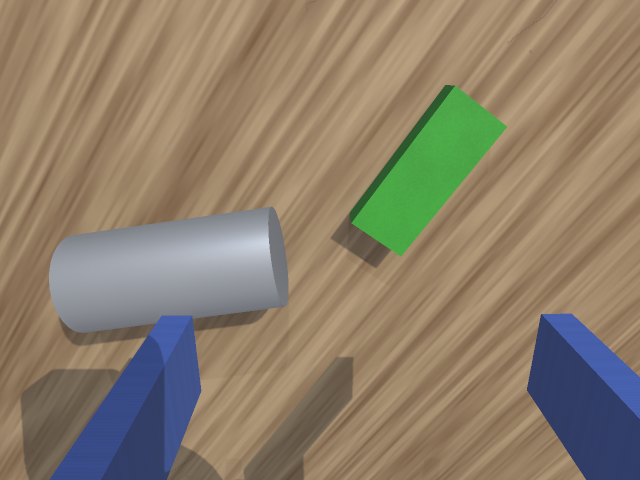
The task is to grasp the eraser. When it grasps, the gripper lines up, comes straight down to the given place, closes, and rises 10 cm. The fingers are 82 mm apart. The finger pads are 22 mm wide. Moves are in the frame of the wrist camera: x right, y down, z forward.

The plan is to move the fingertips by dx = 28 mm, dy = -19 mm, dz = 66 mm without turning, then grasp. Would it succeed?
No

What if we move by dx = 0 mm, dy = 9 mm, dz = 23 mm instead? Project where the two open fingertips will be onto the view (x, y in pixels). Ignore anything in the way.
(218, 360) and (492, 359)
